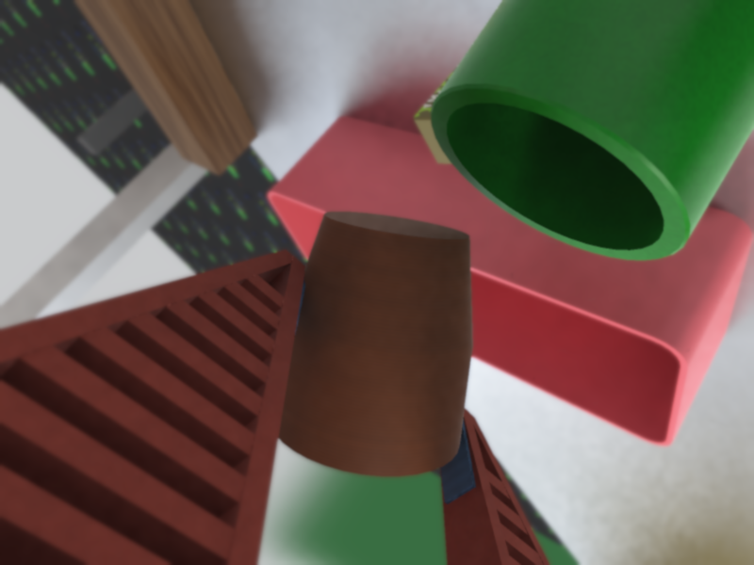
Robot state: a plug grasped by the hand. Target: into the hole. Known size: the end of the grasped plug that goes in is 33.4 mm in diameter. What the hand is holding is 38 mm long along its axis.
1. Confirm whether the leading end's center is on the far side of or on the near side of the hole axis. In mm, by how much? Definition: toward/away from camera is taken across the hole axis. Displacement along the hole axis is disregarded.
far side, 17.6 mm

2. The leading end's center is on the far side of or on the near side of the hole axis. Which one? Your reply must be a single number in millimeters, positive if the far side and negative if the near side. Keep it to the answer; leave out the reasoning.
+17.6

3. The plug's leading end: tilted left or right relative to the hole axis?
left

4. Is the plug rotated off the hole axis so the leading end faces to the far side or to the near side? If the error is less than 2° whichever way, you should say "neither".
near side

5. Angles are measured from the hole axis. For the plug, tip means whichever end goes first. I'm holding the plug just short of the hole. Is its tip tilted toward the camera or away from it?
Toward the camera.
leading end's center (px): (396,224)
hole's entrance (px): (546,182)
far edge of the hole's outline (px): (516,211)
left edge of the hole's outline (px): (447,120)
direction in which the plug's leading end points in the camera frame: [0.15, -0.97, -0.21]
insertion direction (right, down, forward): [0.55, -0.83, 0.13]
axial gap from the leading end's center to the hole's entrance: 13.2 mm
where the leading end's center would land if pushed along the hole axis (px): (437,163)
